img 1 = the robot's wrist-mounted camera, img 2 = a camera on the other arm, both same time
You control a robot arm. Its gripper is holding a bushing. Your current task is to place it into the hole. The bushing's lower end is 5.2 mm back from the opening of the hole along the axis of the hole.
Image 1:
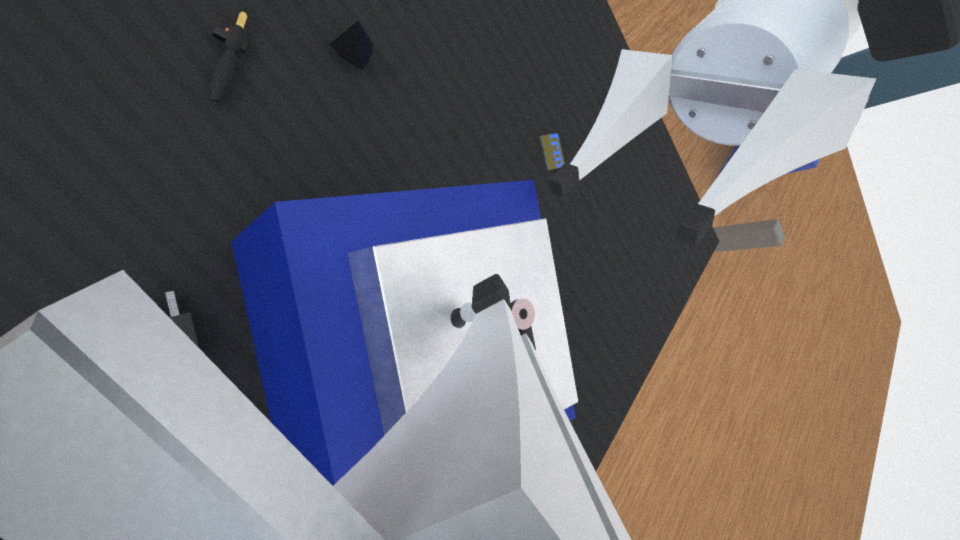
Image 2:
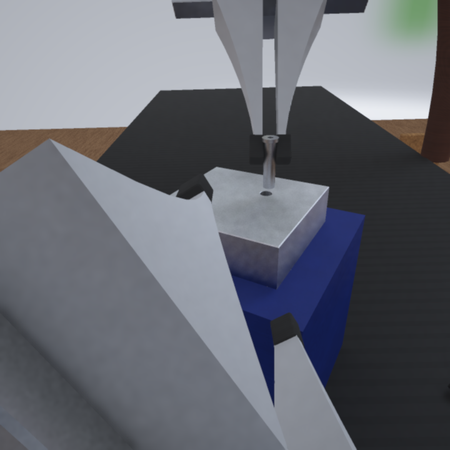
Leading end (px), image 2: [268, 186]
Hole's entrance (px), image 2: [266, 193]
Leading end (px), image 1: [468, 312]
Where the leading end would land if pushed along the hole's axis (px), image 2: [268, 194]
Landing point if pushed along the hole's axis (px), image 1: [460, 311]
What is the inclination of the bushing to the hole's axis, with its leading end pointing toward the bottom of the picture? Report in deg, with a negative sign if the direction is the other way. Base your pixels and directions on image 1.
0.0
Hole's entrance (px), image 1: [459, 317]
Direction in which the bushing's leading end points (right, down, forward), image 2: [0.03, 0.87, 0.49]
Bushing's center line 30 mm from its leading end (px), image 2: [270, 137]
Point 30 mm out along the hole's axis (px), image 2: [267, 145]
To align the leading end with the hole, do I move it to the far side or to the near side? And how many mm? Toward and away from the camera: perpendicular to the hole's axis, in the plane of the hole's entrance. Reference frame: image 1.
Near side, 0.4 mm
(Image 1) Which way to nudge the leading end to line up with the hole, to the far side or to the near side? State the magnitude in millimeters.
Near side, 0.4 mm
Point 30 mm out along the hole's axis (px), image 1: [510, 320]
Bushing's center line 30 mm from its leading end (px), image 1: [523, 313]
